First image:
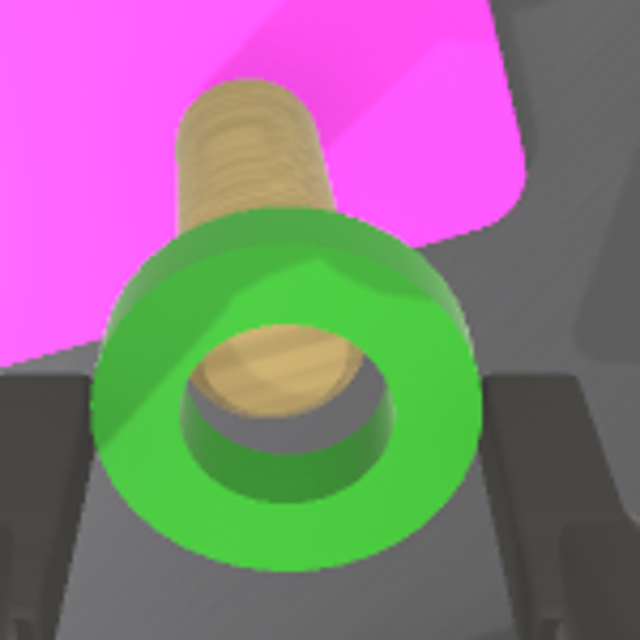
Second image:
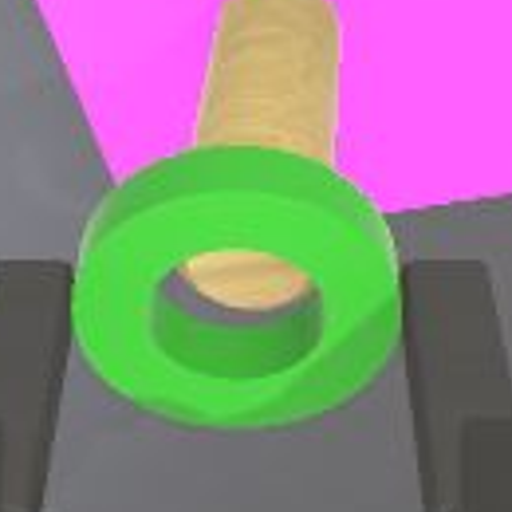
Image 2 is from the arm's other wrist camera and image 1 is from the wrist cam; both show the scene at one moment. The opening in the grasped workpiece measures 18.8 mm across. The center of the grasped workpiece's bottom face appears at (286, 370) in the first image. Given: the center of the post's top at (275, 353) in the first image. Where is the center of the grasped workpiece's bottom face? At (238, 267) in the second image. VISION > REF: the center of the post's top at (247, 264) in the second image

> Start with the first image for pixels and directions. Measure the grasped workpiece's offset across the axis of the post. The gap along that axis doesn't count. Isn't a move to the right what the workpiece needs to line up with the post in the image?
No

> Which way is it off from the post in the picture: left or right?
Right

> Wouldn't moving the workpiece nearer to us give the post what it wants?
Yes

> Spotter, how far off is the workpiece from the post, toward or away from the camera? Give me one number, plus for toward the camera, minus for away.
-1.1 mm

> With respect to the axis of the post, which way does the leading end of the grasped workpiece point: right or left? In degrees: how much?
right, 5 deg

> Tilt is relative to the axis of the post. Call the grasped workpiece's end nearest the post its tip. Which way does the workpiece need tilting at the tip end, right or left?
Left

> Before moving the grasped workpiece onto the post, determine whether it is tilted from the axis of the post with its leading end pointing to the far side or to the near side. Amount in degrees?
far side, 1 deg
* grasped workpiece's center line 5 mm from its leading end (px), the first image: (286, 402)
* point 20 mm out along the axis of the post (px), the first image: (294, 491)
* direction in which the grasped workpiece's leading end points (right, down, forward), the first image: [0.00, -0.40, 0.91]
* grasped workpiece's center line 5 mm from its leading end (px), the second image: (237, 301)
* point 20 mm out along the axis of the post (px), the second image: (228, 410)
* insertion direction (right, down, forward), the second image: [0.08, -0.51, 0.86]
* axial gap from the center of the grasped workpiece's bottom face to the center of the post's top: 1.5 mm
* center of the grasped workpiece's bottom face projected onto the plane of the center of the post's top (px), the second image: (239, 257)
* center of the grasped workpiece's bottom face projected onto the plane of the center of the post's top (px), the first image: (285, 361)
